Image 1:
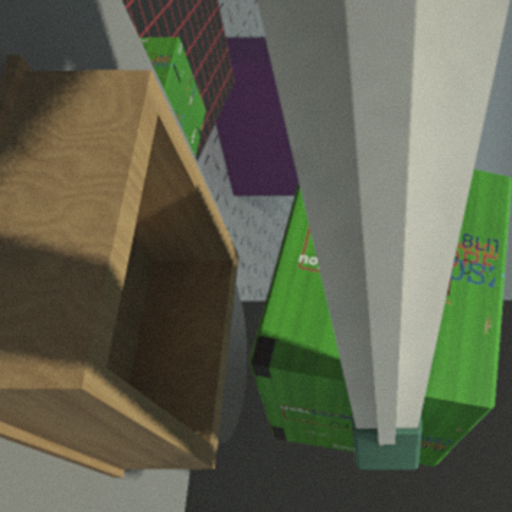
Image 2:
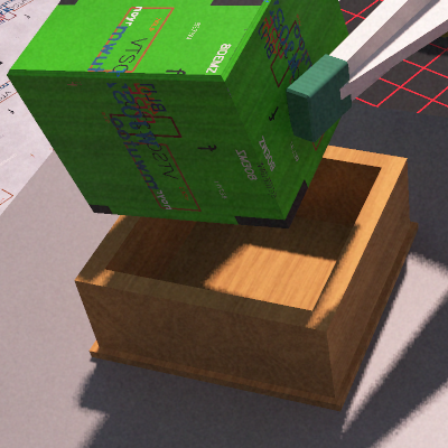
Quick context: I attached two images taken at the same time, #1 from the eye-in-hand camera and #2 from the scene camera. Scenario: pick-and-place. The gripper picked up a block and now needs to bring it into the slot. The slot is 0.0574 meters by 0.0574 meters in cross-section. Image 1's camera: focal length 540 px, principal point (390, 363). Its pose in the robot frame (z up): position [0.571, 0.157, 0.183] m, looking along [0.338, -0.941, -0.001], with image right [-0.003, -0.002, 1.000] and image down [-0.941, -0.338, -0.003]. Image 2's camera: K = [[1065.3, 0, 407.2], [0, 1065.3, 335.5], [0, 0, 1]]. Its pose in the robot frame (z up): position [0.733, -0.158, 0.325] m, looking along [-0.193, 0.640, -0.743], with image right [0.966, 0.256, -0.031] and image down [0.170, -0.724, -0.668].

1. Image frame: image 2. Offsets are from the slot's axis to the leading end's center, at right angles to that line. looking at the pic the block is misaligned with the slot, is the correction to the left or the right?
to the right
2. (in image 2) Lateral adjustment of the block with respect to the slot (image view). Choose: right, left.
Right
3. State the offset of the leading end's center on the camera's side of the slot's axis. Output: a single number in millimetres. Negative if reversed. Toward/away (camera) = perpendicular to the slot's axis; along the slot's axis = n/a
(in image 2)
+0.1
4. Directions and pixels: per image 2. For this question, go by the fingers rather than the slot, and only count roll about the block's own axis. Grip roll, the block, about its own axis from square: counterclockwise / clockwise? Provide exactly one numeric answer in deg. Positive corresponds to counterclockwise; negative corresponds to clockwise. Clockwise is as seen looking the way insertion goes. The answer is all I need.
+14.4
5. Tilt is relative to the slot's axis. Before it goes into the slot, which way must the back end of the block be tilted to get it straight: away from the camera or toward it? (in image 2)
The back end must be tilted 1.6° away from the camera.
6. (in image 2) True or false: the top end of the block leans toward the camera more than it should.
True
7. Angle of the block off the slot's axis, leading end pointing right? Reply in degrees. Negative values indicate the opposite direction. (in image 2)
+11.0
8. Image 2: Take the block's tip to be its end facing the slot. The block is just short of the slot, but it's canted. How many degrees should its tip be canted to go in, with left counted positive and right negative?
+11.0°
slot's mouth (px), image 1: (187, 299)
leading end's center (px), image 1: (289, 303)
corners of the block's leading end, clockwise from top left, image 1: (309, 141), (312, 269), (272, 434), (249, 360)
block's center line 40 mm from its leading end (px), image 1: (450, 334)
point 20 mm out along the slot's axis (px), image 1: (270, 299)
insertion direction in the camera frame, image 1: [-1.00, 0.00, 0.00]
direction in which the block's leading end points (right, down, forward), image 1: [-0.98, -0.18, -0.05]
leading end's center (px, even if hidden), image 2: (231, 144)
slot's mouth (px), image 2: (249, 216)
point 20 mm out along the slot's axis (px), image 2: (238, 157)
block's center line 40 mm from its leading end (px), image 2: (171, 13)
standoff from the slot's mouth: 24.4 mm
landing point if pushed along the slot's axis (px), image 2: (245, 217)
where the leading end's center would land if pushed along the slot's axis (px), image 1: (188, 303)
